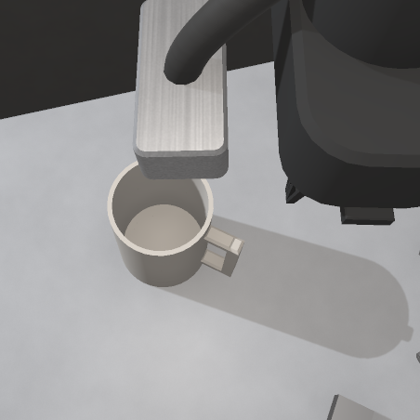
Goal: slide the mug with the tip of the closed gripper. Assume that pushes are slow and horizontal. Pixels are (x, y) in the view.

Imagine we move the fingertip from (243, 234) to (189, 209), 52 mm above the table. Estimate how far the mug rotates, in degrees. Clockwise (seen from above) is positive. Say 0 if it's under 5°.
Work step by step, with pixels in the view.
In the view, it goes mostly left.
The center of mass is at (169, 231).
The push's line passes above the center of mass.
Pushing left, above the center of mass, turns it counterclockwise.
Answer: -14
